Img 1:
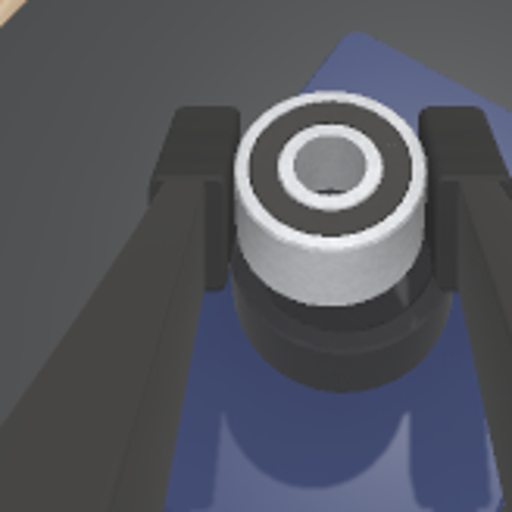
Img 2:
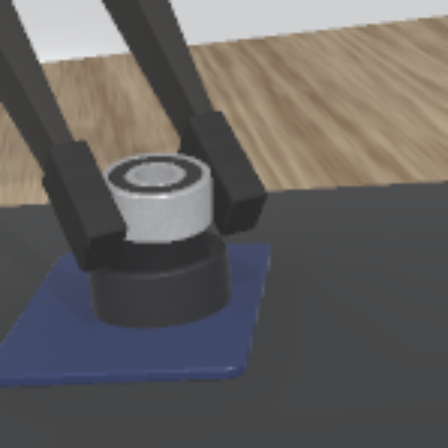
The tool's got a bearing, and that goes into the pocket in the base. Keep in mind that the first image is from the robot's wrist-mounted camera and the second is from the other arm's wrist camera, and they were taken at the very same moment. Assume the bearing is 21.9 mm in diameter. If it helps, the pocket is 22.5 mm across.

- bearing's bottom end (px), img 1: (330, 219)
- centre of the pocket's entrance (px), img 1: (343, 233)
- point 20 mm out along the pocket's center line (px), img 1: (344, 140)
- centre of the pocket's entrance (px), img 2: (156, 251)
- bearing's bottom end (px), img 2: (157, 218)
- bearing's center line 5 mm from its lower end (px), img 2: (156, 195)
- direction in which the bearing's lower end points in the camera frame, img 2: [0.03, 0.94, 0.34]
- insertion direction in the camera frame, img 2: [0.10, 0.97, 0.21]
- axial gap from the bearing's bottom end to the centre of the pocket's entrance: 6.1 mm
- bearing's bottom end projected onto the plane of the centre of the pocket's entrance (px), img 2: (160, 247)
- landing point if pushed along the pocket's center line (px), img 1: (330, 245)

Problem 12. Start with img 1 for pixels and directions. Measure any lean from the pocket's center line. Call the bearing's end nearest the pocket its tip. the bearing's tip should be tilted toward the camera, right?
no

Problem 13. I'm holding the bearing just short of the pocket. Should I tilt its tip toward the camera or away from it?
Away from the camera.

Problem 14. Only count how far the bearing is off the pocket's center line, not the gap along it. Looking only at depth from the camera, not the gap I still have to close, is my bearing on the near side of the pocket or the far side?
It's on the near side.

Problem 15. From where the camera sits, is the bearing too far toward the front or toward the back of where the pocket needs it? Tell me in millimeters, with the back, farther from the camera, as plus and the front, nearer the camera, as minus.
-1.6 mm

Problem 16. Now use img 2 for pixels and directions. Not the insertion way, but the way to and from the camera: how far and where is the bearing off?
2.1 mm too far from the camera

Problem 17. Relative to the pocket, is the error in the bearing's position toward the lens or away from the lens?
Away from the lens
